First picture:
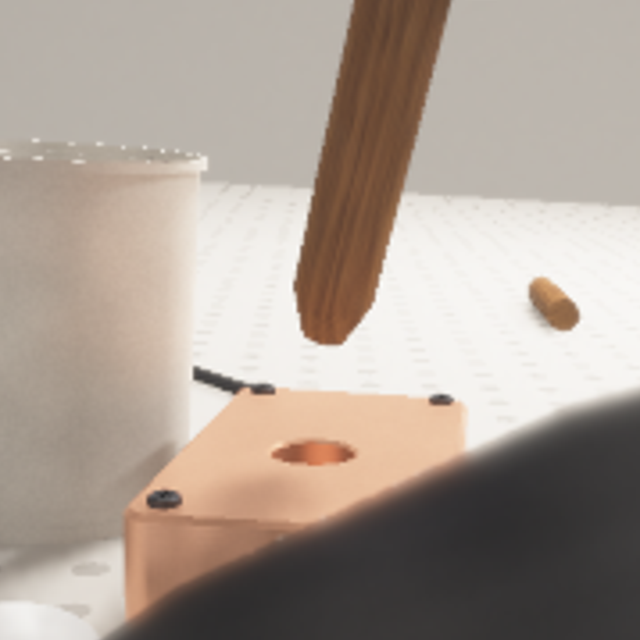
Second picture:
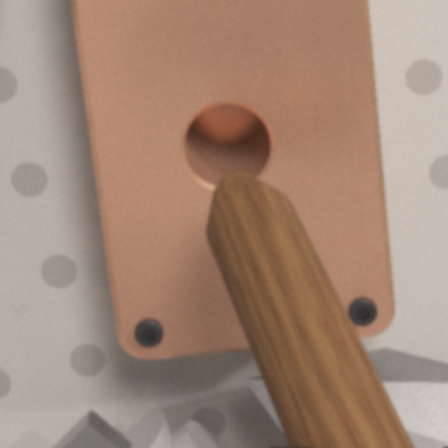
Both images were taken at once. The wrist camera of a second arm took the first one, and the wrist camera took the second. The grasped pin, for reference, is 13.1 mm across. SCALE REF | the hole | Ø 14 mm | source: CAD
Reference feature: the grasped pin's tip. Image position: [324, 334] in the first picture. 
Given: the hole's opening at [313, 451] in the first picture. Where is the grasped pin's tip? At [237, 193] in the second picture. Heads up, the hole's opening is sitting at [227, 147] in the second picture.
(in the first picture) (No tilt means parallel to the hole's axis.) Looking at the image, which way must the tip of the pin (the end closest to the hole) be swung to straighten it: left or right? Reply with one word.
right
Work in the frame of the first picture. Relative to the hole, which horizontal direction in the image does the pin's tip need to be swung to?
Right
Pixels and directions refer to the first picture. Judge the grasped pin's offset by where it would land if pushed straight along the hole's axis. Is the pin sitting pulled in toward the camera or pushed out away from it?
Pulled in toward the camera, 1.3 mm.
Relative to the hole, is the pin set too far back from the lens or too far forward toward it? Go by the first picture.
Too far forward toward the lens, 1.3 mm.
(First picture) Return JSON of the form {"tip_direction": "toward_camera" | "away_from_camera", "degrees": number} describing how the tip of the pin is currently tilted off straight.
{"tip_direction": "away_from_camera", "degrees": 19}
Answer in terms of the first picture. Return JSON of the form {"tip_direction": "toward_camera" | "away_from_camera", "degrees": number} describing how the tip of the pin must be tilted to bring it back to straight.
{"tip_direction": "toward_camera", "degrees": 19}
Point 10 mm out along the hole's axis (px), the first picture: [314, 394]
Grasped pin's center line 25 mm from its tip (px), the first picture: [356, 197]
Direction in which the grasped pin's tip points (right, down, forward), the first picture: [-0.30, 0.81, 0.50]
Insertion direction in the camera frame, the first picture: [-0.07, 0.97, 0.24]
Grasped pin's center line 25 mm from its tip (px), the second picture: [284, 299]
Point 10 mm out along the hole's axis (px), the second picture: [226, 166]
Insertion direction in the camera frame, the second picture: [0.00, -0.24, 0.97]
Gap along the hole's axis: 20.5 mm
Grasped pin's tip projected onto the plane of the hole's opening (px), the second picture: [237, 152]
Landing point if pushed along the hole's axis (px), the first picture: [321, 453]
